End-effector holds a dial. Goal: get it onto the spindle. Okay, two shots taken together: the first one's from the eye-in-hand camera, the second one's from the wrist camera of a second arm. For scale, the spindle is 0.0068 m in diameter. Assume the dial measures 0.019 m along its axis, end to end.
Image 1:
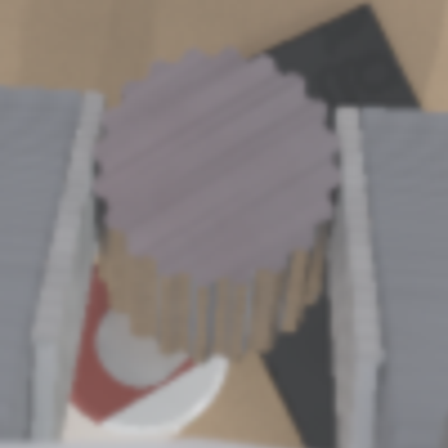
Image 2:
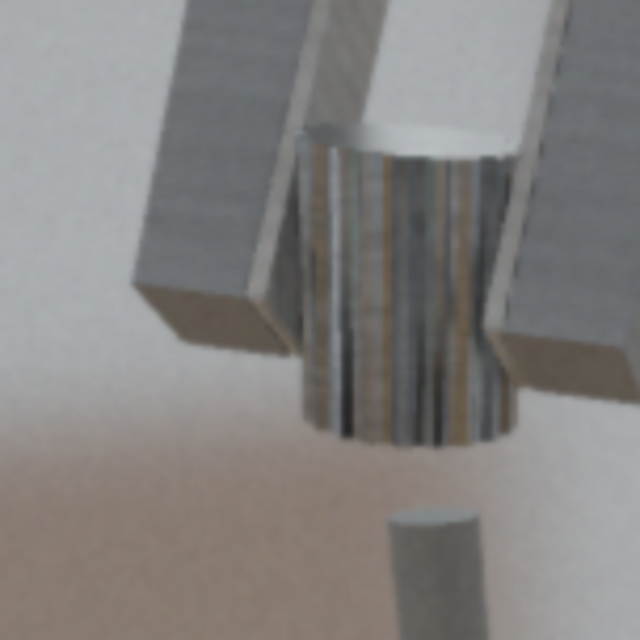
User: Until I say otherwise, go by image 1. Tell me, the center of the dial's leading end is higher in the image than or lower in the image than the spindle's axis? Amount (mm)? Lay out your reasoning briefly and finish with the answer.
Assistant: Leading end at [211, 253], spindle at [186, 287]
Gap along the axis ≈ 7.1 mm
Pushed straight on, it lands at [196, 271]
Its miss has a component of 16.6 px up in the image
Scale that way ≈ 14.52 px/mm
Offset = 16.6 / 14.52 = 1.1 mm
Answer: 1.1 mm higher
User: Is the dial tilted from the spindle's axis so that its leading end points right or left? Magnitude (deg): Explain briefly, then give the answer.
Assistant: Leading end at [211, 253]
10 mm back along its center line: [214, 208]
If it were straight, that would be at [235, 225]
The difference has a component of 20.2 px left
At about 15.76 px/mm, that's 20.2 / 15.76 = 1.3 mm
Its rear end leans asin(1.3 / 10) = 7° that way, so its leading end points right
Answer: 7° right
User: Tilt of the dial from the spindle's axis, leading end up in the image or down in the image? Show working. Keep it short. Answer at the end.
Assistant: Leading end at [211, 253]
10 mm back along its center line: [214, 208]
If it were straight, that would be at [235, 225]
The difference has a component of 16.9 px up in the image
At about 15.72 px/mm, that's 16.9 / 15.72 = 1.1 mm
Its rear end leans asin(1.1 / 10) = 6° that way, so its leading end points down in the image
Answer: Down
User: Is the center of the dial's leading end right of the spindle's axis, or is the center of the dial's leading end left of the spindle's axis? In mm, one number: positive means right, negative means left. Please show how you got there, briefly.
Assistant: Leading end at [211, 253], spindle at [186, 287]
Gap along the axis ≈ 7.1 mm
Pushed straight on, it lands at [196, 271]
Its miss has a component of 10.6 px right
Scale that way ≈ 14.49 px/mm
Offset = 10.6 / 14.49 = 0.7 mm
Answer: 0.7
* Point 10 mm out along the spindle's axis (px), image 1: [207, 262]
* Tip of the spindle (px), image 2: [433, 515]
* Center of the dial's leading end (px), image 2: [410, 418]
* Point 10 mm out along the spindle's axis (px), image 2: [421, 375]
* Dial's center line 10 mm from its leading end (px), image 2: [411, 274]
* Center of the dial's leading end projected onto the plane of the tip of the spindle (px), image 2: [419, 518]
